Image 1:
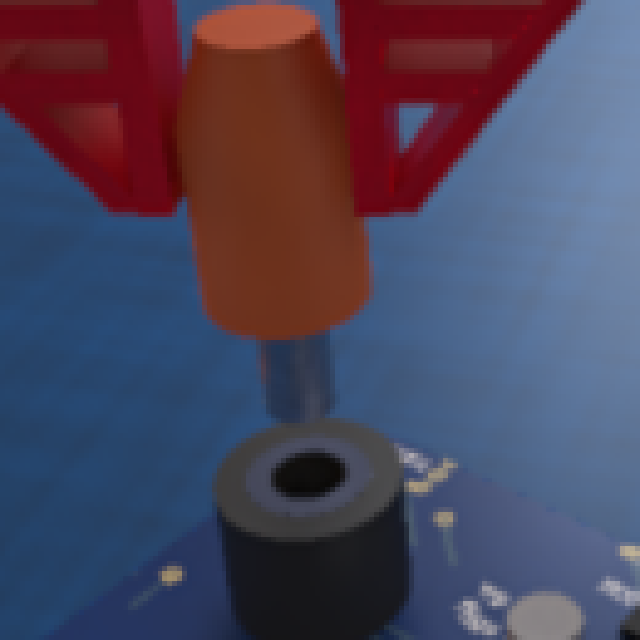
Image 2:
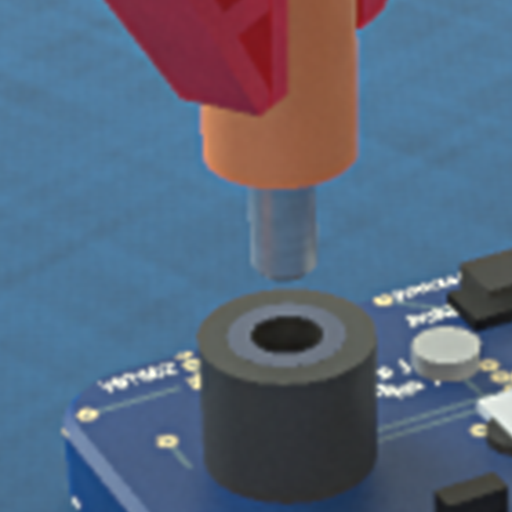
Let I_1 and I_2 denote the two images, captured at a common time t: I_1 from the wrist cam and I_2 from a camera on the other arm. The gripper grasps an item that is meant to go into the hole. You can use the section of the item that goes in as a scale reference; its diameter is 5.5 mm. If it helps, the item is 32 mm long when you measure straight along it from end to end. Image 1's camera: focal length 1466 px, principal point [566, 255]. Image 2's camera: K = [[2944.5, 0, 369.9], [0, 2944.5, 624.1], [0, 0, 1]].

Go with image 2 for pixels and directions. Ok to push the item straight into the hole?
Yes. It's lined up and straight, so guide it straight in.
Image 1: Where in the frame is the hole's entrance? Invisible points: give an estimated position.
[308, 475]
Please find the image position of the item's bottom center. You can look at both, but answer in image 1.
[302, 411]
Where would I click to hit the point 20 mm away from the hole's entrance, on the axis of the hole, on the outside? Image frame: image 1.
[284, 261]
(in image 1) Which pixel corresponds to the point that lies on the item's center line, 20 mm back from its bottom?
[275, 184]
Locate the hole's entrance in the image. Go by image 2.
[286, 335]
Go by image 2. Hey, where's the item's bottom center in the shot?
[284, 269]
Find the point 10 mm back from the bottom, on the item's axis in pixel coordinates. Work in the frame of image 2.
[281, 162]
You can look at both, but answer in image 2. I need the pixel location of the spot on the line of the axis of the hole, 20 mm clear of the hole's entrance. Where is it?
[280, 121]
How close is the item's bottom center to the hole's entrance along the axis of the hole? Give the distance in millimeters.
6.4 mm
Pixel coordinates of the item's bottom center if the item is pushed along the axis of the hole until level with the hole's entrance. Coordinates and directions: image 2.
[286, 334]
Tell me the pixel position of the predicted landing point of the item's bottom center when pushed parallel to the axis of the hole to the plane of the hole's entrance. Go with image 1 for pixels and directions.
[309, 475]
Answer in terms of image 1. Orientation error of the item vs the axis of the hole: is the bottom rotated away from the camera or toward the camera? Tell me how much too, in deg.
0 degrees
